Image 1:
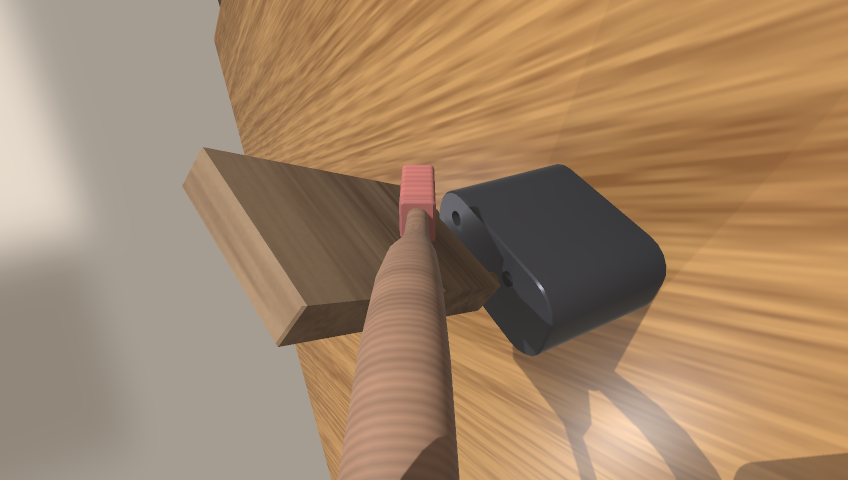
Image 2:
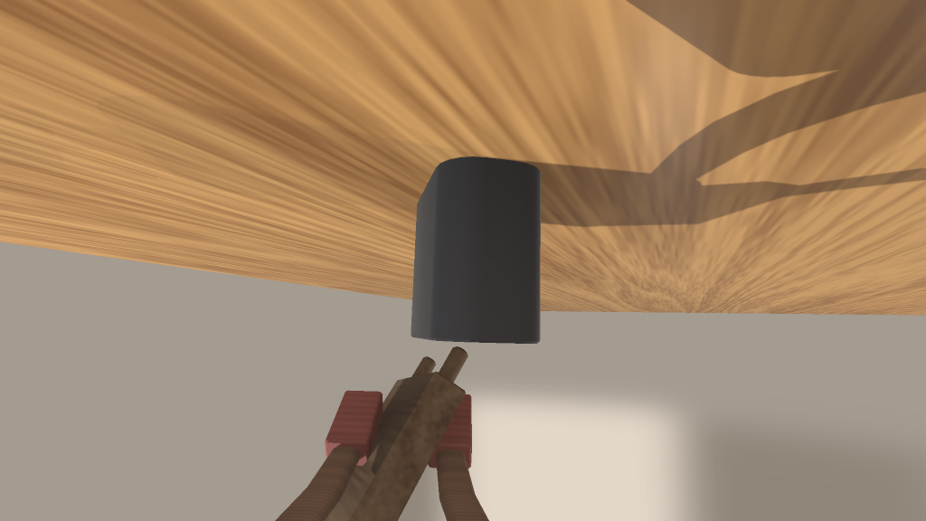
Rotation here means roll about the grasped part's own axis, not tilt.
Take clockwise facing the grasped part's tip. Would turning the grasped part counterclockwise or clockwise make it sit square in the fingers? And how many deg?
24° clockwise
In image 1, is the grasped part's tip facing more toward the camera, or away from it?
away
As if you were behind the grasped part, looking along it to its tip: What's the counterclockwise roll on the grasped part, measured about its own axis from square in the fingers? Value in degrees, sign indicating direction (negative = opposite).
-24
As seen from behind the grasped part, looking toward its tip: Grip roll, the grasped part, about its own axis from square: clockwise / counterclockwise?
clockwise
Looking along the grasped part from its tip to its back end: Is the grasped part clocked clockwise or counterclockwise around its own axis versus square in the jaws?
counterclockwise
